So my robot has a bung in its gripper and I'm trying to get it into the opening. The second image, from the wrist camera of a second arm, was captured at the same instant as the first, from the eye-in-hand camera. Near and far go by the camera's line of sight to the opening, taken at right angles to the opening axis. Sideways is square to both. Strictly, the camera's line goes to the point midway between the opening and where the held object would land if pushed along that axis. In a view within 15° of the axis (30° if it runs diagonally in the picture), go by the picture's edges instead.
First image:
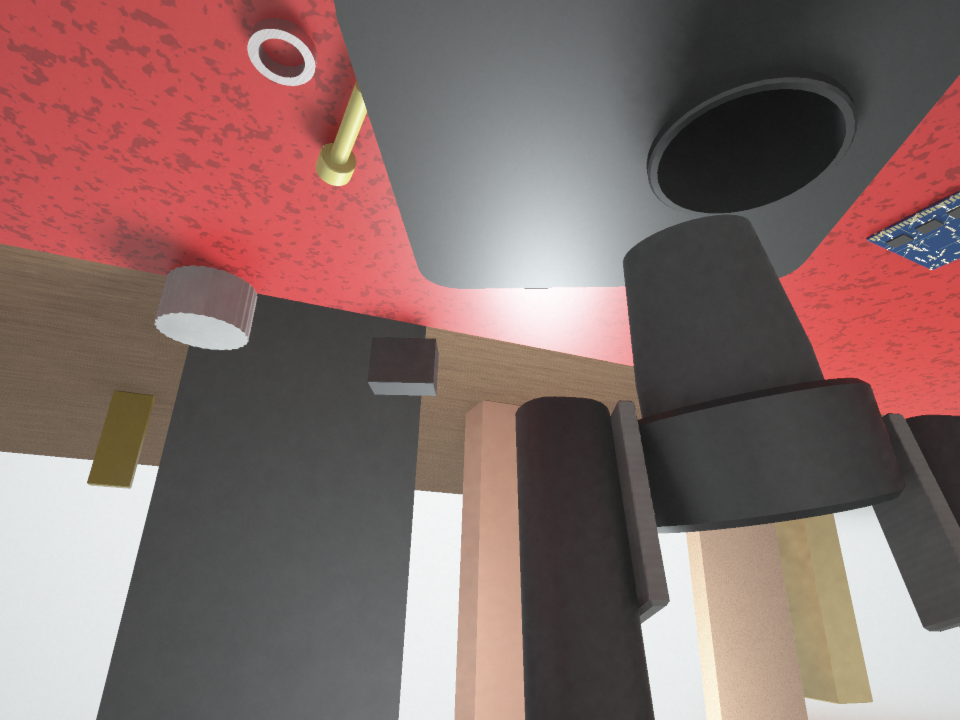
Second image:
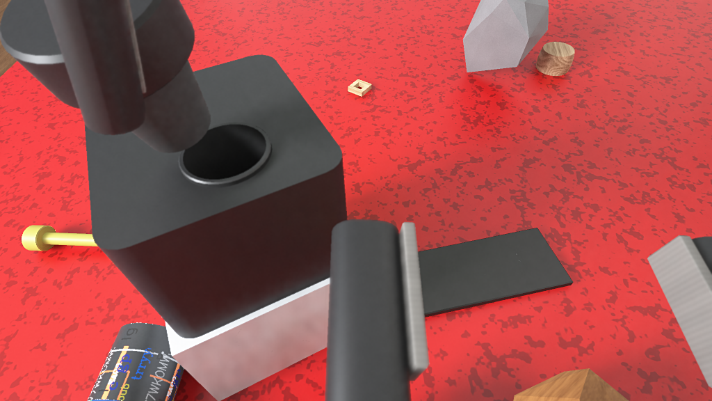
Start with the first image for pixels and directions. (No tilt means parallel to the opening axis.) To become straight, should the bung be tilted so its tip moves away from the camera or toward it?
It should be tilted so its tip moves away from the camera.
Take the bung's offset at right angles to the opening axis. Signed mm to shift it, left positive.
-10.6 mm
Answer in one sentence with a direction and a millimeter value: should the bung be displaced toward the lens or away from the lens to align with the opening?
It should be displaced 6.6 mm toward the lens.
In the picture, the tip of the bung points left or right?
left
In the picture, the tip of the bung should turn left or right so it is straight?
right
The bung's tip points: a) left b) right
a
